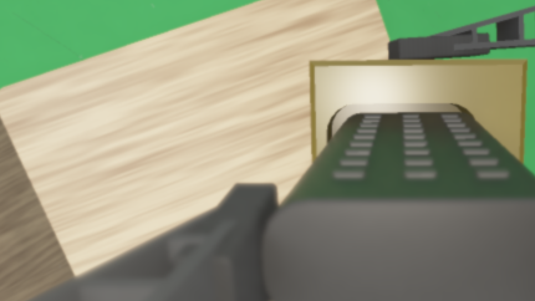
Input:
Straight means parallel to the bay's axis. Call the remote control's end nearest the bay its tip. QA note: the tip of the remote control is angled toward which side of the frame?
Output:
Right
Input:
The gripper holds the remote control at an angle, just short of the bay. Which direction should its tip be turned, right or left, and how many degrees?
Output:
Left, 2 degrees
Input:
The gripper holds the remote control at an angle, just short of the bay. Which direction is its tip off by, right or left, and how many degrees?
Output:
Right, 2 degrees
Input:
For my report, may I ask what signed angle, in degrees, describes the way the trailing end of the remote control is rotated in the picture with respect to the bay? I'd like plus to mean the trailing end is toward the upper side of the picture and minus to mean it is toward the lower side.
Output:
-4°
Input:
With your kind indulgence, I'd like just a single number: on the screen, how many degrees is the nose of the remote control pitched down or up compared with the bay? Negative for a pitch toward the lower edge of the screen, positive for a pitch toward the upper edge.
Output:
+4°
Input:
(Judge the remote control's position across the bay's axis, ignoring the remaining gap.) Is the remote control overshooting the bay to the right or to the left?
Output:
right
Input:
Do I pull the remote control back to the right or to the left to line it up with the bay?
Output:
left
